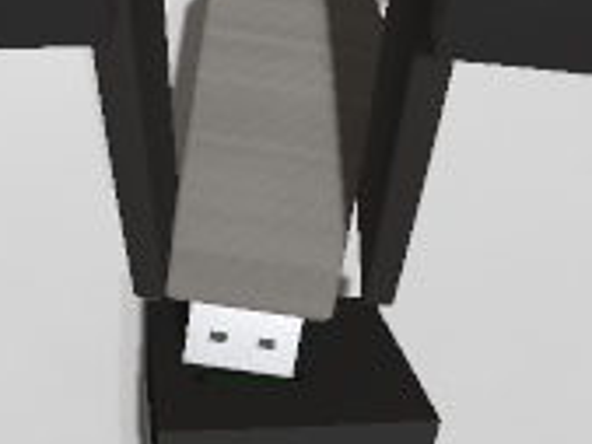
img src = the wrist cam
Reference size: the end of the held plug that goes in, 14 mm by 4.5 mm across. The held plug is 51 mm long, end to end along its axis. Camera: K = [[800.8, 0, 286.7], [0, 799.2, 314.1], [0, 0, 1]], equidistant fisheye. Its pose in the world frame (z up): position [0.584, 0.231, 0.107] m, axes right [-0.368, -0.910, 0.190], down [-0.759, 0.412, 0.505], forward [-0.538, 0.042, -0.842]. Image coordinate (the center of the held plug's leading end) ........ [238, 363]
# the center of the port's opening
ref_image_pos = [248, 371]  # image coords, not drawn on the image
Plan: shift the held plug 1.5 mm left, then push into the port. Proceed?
No. That move goes the wrong way. Tilt the held plug's rear end 4 degrees left and 9 degrees towards the camera, pivoting on its leading end. Turn it 10 degrees counterclockwise, as seen from its rear end. Move the held plug 1.5 mm right. Then guide it straight in.
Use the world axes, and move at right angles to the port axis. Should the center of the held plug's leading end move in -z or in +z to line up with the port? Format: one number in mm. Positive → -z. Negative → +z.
-0.6
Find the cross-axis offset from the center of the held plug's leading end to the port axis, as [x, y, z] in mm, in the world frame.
[-0.6, -1.2, 0.6]
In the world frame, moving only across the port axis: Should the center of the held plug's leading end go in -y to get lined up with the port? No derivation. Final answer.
yes
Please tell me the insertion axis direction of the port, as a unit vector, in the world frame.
[-0.88, 0.47, 0.00]
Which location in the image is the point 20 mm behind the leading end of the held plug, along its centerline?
[262, 215]
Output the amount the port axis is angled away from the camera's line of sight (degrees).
56
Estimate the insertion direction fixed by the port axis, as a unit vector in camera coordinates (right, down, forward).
[-0.10, 0.86, 0.50]
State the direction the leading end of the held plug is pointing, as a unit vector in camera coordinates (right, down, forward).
[-0.17, 0.92, 0.34]
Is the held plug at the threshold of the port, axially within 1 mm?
yes
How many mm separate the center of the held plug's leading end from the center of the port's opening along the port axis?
0.8 mm
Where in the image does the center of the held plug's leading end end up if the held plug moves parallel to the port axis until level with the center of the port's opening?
[237, 368]
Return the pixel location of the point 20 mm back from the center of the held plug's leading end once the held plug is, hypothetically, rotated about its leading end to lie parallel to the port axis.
[249, 223]
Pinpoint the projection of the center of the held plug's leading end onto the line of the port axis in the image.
[249, 366]
